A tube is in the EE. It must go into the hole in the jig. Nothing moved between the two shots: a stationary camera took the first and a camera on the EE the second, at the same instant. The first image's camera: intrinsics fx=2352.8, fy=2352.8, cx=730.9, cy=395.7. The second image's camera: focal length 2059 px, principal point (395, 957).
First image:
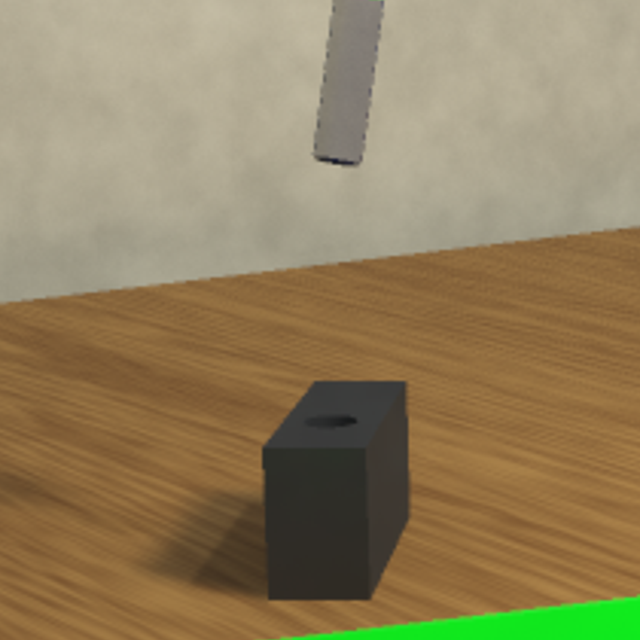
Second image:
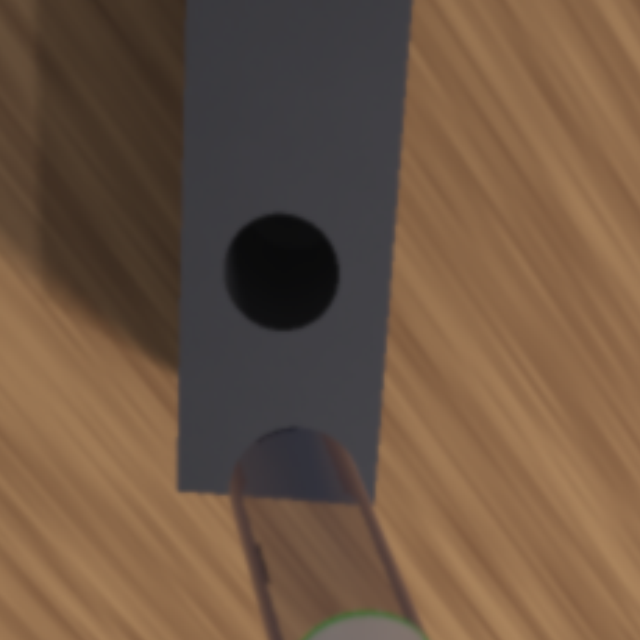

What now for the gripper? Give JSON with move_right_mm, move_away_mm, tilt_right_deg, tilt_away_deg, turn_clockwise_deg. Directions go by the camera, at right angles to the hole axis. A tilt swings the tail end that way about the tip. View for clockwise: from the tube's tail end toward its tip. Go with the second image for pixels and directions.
{"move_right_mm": -4.7, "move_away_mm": -0.8, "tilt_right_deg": -9, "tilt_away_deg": 1, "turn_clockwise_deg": 0}
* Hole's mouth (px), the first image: (330, 421)
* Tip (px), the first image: (337, 161)
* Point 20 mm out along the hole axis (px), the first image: (327, 350)
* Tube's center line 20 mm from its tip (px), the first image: (347, 88)
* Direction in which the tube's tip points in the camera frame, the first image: [-0.17, 0.96, 0.20]
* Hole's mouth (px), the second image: (281, 273)
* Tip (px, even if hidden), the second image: (293, 487)
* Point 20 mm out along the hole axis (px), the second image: (274, 318)
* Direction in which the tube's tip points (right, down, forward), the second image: [-0.17, -0.55, 0.82]
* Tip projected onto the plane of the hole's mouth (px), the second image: (316, 285)
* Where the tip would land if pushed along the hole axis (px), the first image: (345, 422)
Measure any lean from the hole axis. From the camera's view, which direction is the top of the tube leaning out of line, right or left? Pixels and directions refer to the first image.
Right
